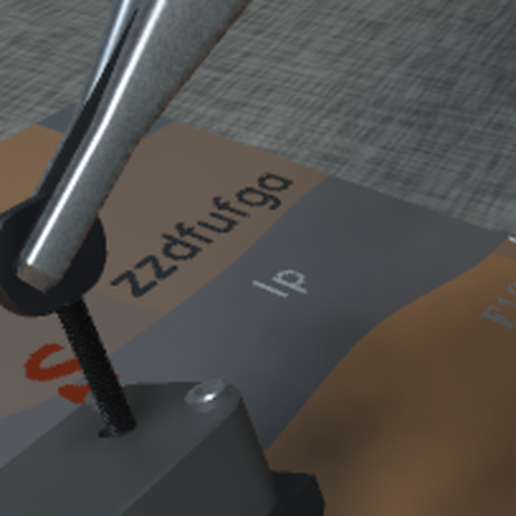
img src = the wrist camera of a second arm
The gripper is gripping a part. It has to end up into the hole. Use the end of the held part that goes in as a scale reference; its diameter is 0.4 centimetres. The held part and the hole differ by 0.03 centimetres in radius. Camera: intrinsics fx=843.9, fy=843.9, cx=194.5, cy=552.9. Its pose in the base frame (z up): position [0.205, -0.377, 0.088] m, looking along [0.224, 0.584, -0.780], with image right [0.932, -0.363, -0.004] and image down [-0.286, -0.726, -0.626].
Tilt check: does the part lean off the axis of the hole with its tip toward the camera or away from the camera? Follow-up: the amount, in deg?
away, 1°
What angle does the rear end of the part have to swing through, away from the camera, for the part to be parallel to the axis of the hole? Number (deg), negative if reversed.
1
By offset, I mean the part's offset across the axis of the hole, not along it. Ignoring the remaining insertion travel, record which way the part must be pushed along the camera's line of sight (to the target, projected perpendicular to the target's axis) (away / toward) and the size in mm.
Away, 3.7 mm
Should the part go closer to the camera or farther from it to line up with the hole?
Farther
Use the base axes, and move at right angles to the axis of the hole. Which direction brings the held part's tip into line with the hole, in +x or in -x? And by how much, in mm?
-x, 0.8 mm
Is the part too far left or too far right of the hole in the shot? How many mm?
Right, 1.2 mm
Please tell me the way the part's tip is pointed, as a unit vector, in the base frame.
[0.20, -0.38, -0.90]
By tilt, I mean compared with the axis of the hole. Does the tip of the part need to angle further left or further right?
Further right
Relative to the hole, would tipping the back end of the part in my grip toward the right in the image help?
No
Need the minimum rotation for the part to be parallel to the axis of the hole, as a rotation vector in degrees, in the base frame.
[-1, -2, 1]
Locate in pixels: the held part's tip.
(123, 429)
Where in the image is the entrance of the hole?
(113, 428)
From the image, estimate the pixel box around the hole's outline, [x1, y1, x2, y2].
[98, 419, 128, 437]
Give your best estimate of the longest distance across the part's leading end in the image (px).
30 px
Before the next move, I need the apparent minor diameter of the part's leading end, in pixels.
11 px
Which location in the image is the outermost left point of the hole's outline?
(98, 435)
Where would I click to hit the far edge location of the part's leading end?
(121, 424)
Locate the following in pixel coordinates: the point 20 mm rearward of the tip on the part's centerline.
(62, 287)
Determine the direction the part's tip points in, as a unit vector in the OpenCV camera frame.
[0.33, 0.78, 0.53]
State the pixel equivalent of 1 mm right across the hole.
7.2
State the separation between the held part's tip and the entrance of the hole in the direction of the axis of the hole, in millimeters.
0.6 mm
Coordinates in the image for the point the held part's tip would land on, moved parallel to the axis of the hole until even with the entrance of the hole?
(125, 433)
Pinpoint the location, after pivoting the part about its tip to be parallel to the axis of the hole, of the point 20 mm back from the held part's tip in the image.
(55, 290)
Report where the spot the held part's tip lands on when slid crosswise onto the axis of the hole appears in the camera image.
(111, 424)
